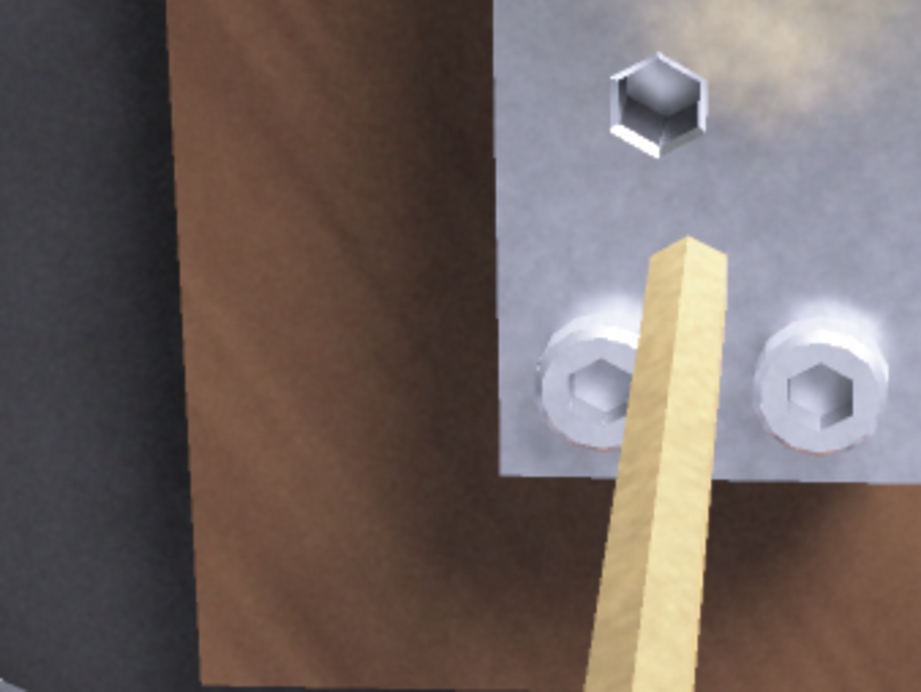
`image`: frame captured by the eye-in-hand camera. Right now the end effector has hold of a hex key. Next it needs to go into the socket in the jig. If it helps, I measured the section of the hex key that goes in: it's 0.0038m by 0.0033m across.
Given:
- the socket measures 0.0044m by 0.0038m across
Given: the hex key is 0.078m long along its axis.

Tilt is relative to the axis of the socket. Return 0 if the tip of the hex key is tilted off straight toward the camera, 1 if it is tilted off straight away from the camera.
0
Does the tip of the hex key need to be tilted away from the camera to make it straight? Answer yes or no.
yes
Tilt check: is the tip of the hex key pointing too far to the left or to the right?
left
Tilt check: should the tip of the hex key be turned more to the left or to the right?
right
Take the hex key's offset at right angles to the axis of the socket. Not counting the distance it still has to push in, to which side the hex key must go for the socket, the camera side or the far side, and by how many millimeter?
To the camera side, 3 mm.
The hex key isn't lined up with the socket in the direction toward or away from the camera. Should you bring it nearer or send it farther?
Nearer
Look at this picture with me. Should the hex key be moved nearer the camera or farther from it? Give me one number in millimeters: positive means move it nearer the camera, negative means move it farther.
+3 mm
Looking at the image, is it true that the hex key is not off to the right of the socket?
No
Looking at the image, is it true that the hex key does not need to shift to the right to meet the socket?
Yes
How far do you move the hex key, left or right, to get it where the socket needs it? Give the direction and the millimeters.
3 mm left
